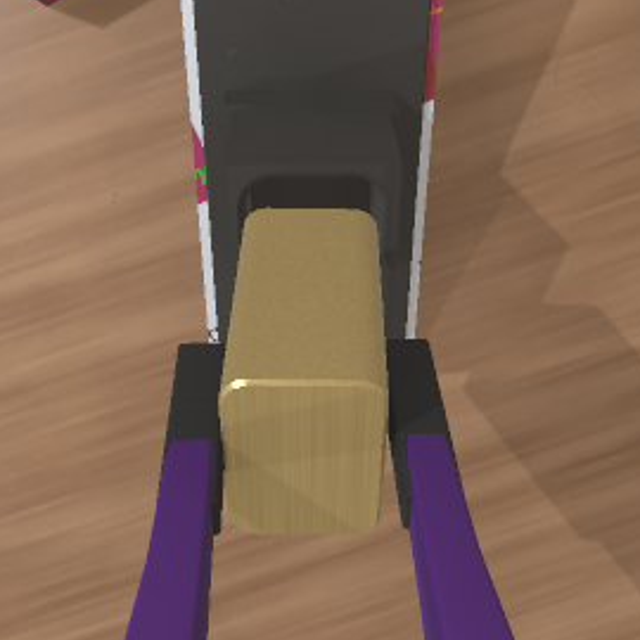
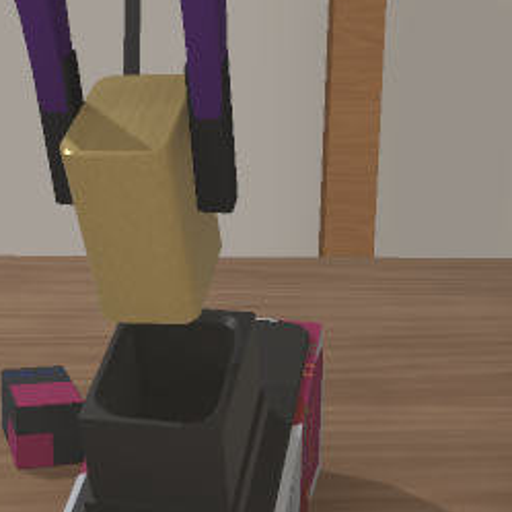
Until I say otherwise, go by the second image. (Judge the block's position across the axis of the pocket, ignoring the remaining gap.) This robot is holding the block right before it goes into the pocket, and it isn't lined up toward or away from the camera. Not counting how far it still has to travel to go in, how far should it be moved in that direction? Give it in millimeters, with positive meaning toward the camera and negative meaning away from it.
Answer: +8 mm
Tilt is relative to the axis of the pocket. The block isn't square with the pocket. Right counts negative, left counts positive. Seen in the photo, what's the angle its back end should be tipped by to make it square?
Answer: -4°
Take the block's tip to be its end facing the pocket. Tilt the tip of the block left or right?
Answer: Left
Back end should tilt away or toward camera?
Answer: away
